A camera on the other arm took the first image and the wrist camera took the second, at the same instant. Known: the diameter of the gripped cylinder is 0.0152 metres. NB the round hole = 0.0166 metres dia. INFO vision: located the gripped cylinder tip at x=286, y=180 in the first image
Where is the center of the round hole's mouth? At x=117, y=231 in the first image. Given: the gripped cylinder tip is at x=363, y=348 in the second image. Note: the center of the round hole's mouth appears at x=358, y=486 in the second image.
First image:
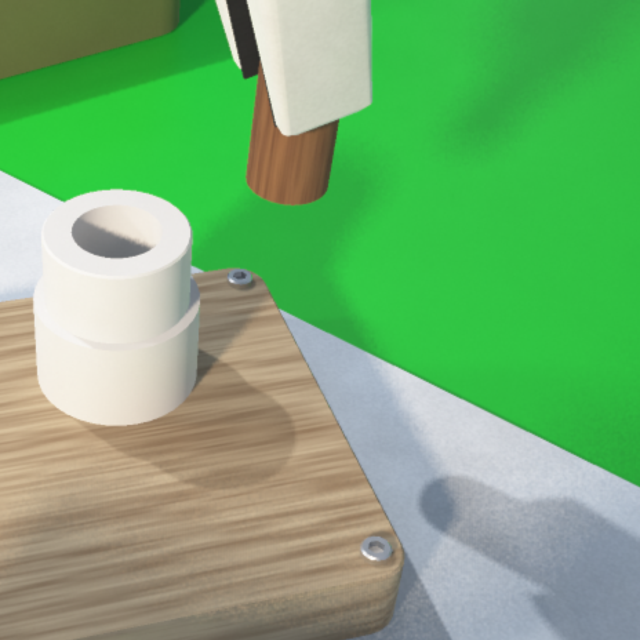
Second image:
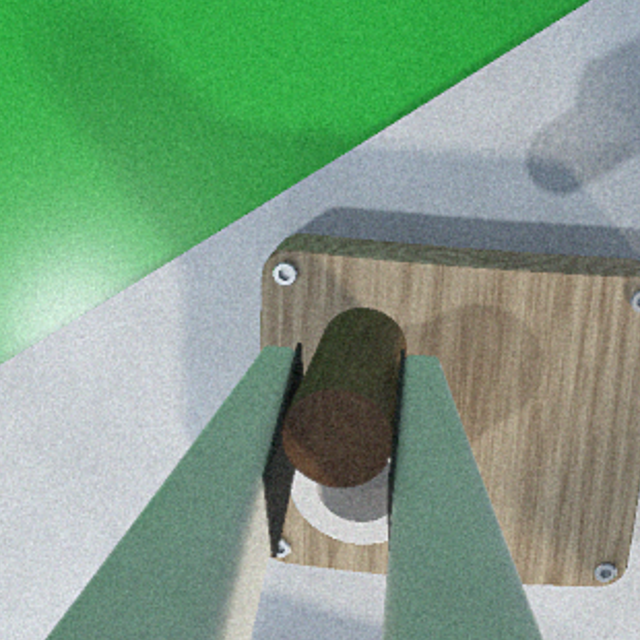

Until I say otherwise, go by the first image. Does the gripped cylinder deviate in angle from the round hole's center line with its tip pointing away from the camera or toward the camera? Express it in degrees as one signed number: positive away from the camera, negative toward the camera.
1
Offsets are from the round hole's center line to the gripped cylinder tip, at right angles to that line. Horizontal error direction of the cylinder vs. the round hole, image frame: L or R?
R
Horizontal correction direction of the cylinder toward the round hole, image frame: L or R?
L
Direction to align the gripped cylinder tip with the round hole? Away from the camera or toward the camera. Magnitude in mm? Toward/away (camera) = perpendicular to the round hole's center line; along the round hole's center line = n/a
9 mm toward
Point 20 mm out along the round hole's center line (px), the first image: x=116, y=136
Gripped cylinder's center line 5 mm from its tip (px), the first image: x=290, y=158
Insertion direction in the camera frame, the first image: [-0.03, 0.77, 0.64]
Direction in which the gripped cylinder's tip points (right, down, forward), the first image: [-0.06, 0.76, 0.65]
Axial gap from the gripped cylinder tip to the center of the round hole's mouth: 6 mm
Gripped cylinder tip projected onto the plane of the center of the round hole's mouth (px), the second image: x=368, y=336
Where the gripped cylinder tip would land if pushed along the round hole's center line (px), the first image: x=284, y=209
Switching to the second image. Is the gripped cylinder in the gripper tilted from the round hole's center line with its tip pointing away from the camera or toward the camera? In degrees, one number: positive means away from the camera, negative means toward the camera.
2
